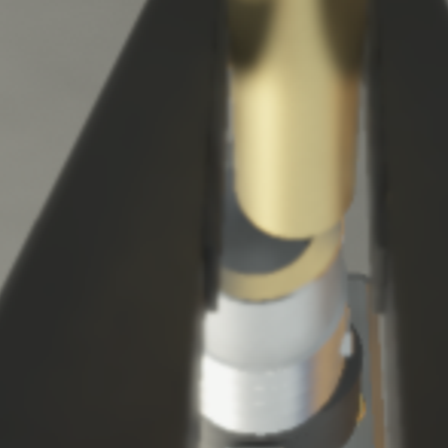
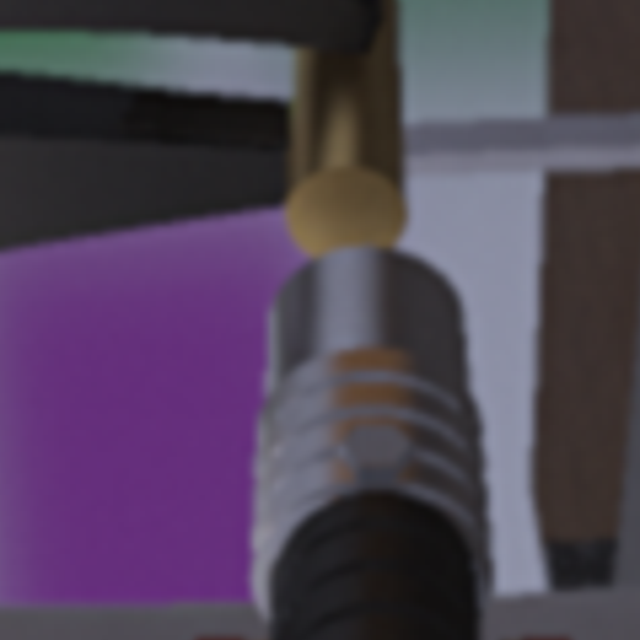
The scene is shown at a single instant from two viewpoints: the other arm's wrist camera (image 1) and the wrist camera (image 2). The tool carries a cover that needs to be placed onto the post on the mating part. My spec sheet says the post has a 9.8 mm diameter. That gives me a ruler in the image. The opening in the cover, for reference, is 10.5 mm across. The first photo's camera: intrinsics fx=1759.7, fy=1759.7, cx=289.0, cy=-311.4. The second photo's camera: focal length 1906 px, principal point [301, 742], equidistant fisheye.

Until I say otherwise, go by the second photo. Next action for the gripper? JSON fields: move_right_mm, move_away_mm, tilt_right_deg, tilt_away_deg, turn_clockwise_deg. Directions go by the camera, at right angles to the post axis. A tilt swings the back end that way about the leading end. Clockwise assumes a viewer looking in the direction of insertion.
{"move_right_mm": -1.6, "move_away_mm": -3.4, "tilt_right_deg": -1, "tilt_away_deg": 0, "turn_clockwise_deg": 0}
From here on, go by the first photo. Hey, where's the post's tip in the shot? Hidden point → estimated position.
[296, 181]
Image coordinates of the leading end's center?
[256, 217]
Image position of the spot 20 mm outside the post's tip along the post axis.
[295, 288]
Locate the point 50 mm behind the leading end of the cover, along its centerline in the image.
[262, 430]
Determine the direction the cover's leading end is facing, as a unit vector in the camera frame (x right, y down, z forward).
[0.00, -0.68, -0.74]
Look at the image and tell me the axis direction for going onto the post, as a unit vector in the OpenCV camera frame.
[0.00, -0.69, -0.73]
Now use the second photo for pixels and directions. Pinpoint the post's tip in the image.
[346, 216]
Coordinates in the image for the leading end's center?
[367, 322]
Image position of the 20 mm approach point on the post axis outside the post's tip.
[345, 374]
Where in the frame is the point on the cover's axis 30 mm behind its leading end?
[374, 601]
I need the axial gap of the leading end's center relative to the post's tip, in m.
0.0096 m
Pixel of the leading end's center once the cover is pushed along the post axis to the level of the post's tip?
[366, 250]
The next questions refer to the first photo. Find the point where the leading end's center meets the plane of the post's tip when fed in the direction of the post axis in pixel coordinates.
[255, 163]
